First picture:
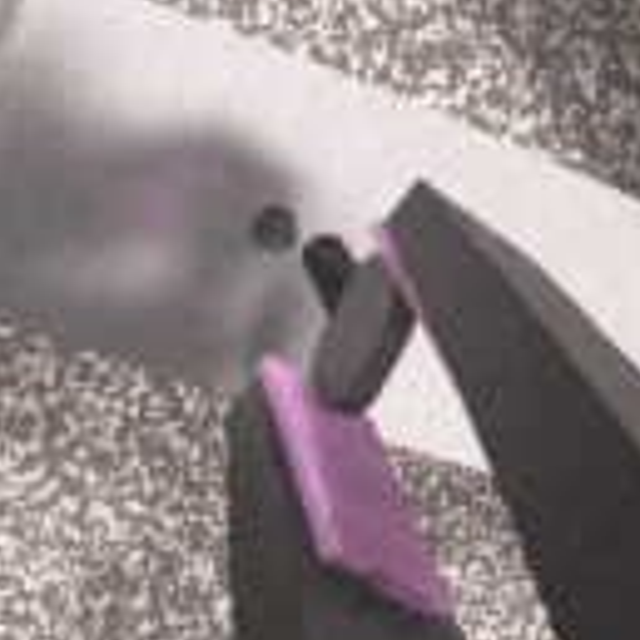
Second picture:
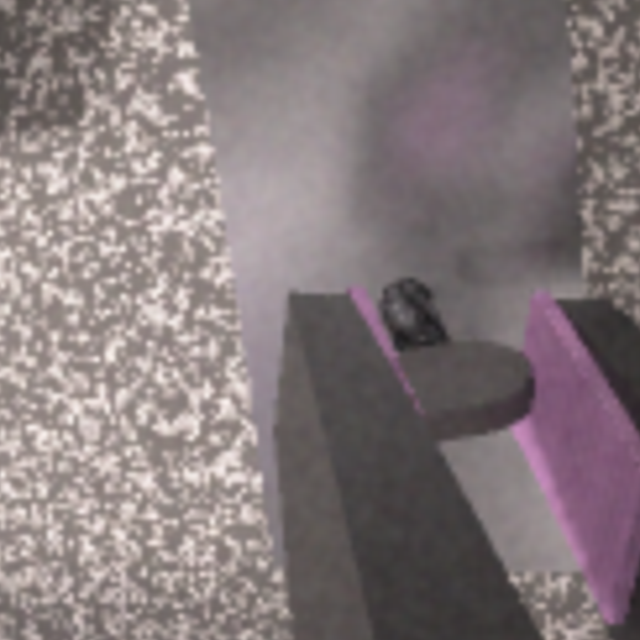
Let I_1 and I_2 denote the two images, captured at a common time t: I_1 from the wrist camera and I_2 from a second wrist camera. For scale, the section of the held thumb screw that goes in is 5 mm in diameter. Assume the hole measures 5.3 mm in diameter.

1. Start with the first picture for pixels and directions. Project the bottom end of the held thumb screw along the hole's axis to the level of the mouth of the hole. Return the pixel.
[300, 241]

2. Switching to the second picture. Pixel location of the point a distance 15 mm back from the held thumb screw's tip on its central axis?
[441, 382]

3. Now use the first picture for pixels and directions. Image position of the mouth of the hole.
[275, 230]

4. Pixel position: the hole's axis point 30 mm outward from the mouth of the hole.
[407, 293]

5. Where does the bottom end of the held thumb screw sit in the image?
[325, 253]

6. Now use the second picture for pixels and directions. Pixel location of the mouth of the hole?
[408, 303]

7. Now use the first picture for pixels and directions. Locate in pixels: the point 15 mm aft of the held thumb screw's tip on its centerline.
[362, 328]

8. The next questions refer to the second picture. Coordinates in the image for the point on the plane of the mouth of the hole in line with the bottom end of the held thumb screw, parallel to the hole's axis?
[408, 273]

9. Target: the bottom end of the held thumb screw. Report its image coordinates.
[402, 301]

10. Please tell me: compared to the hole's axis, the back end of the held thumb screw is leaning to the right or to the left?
Right

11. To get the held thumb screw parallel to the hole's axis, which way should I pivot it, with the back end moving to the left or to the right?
Left

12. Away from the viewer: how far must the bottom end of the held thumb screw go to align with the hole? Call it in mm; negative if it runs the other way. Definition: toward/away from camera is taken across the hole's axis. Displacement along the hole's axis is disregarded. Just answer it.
3.1

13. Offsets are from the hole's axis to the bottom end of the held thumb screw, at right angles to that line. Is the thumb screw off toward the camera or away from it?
toward

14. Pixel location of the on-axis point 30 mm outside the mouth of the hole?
[377, 461]

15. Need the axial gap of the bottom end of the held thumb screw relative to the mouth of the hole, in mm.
6.2 mm

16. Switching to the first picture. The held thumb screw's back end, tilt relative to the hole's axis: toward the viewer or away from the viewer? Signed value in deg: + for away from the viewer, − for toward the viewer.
-2
